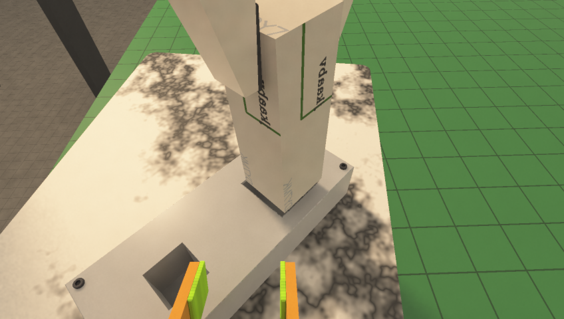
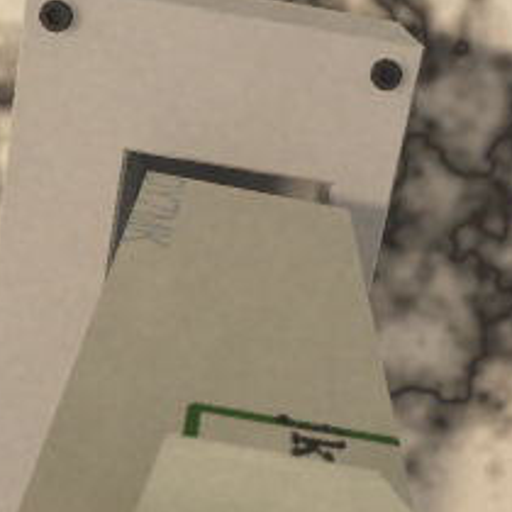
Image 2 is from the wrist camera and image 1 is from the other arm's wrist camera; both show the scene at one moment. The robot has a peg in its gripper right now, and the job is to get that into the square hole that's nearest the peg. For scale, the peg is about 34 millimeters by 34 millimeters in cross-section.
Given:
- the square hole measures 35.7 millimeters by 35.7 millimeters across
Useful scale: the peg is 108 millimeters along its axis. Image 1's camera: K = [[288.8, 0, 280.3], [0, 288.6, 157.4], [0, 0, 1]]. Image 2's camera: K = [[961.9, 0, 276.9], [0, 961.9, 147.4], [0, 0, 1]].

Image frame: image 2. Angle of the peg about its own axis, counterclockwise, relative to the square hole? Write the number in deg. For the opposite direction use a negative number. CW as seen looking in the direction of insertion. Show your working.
Across its tip, its midline runs from [131, 264] to [327, 299]
Matched to the square hole, that would run from [131, 265] to [327, 298]
So it's rolled about 1° clockwise
Answer: -1

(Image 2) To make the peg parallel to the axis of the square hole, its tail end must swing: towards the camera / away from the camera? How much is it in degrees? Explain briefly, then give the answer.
If it were straight, the peg would be seen about 23° from end-on
It's seen about 25° from end-on
Its tail end leans 25 - 23 = 2° away from the camera, so its tip points towards the camera
Answer: 2° towards

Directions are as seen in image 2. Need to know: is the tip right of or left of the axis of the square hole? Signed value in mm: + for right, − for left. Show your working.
Tip at [229, 282], square hole at [213, 264]
Gap along the axis ≈ 6.3 mm
Pushed straight in, it lands at [231, 268]
Its miss has a component of 17.7 px right
Scale that way ≈ 5.65 px/mm
Offset = 17.7 / 5.65 = 3.1 mm
Answer: +3.1
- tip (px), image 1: [283, 179]
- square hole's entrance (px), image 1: [280, 182]
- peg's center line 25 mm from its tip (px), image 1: [282, 154]
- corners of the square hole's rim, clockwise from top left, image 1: [242, 183], [279, 153], [318, 181], [281, 216]
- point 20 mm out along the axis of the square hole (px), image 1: [280, 163]
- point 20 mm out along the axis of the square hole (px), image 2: [207, 312]
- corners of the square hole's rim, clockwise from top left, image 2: [127, 151], [331, 186], [294, 369], [100, 339]
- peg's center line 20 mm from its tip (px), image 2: [224, 339]
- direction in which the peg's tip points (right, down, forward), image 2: [-0.01, -0.30, 0.95]
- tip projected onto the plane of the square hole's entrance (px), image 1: [283, 185]

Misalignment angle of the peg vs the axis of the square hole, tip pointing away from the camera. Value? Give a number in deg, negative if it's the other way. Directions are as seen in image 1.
+2

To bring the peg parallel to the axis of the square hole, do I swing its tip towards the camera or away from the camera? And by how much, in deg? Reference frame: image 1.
2° towards
